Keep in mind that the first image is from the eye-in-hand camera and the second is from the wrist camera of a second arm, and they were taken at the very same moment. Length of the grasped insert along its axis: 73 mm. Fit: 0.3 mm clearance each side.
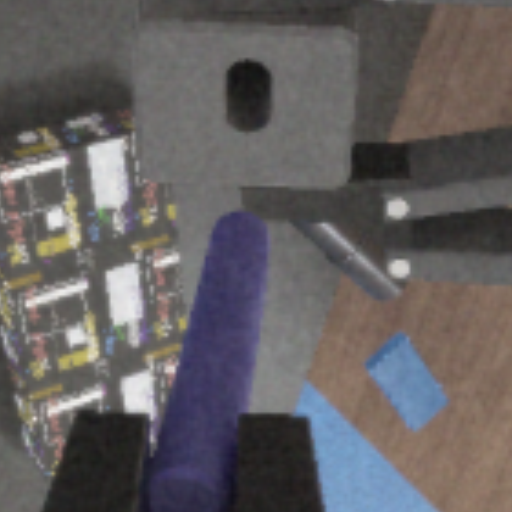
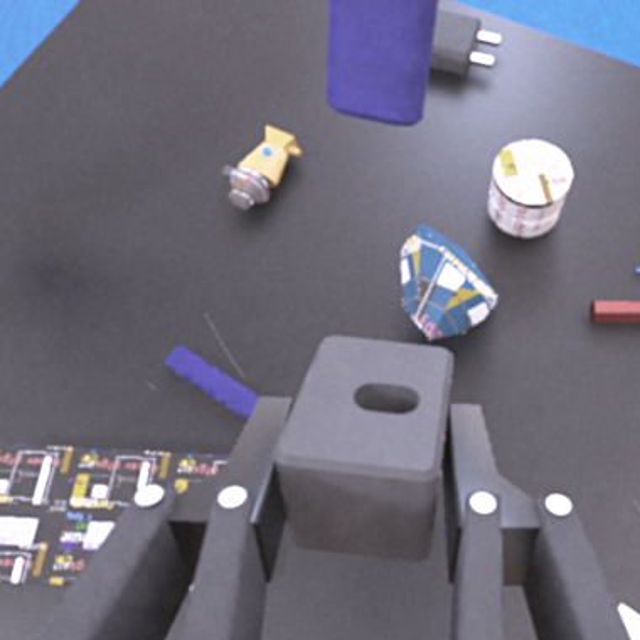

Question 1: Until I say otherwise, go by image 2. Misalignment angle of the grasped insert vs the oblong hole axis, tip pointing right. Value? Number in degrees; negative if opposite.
-6
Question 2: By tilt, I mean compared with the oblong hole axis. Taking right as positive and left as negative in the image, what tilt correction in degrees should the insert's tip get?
6°
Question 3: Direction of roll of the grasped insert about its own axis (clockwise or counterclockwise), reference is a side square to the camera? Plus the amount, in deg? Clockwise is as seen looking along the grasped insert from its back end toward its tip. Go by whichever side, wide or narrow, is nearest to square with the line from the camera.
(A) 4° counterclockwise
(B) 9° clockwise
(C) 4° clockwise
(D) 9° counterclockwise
B
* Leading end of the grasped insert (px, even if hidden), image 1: [241, 251]
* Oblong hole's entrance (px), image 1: [248, 96]
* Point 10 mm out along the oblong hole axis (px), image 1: [247, 116]
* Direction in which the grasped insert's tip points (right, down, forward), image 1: [0.01, -0.52, 0.85]
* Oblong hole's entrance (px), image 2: [386, 398]
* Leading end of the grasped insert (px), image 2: [374, 115]
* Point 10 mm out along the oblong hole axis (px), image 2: [386, 364]
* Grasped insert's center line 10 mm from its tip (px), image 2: [380, 40]
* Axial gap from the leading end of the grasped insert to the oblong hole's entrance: 60 mm
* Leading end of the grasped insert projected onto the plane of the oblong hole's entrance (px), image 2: [377, 396]
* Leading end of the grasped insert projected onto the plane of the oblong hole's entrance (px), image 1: [247, 106]
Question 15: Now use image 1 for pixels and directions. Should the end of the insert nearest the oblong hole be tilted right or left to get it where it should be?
left
